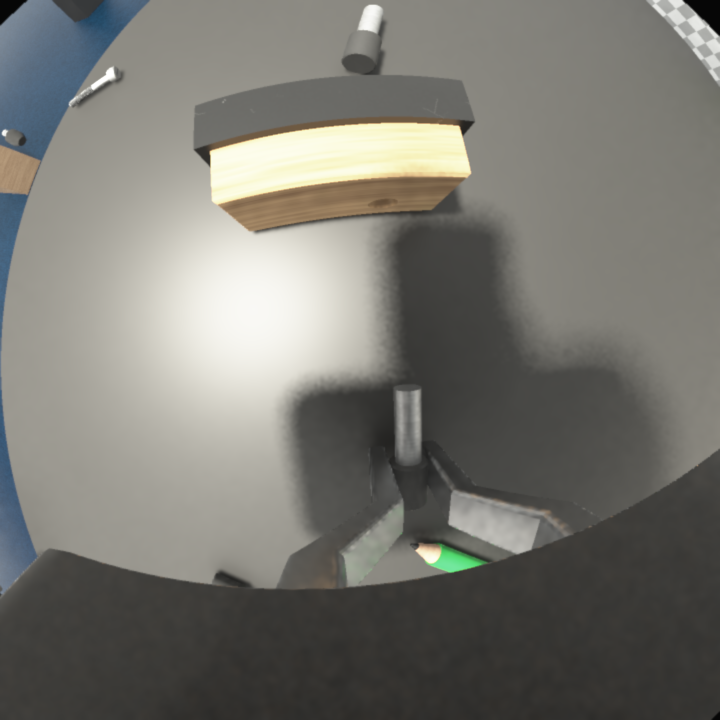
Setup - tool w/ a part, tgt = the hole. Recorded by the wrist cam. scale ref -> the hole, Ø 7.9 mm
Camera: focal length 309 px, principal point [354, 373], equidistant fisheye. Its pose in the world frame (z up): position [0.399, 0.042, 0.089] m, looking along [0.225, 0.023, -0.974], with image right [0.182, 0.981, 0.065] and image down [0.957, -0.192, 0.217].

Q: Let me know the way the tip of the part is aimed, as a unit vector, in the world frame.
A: [-0.99, 0.12, -0.02]
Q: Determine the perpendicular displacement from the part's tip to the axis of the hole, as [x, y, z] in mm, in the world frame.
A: [0.0, -0.1, -0.8]
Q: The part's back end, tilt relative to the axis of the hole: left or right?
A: left
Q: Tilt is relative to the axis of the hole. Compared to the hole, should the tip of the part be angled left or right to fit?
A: Left.
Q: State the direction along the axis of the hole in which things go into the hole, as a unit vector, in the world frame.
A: [-1.00, 0.05, 0.00]
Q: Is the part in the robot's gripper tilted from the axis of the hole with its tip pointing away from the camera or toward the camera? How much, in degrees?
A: away, 2°
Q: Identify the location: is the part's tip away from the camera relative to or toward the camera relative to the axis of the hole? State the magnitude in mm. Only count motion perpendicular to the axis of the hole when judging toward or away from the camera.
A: toward, 1 mm
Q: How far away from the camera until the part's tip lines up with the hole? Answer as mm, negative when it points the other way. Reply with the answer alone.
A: 1
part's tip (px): [407, 387]
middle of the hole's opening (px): [383, 203]
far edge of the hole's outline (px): [383, 207]
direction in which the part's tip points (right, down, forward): [-0.07, -0.98, -0.20]
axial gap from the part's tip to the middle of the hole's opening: 49 mm
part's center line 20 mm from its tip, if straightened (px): [412, 454]
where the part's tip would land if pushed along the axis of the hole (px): [384, 202]
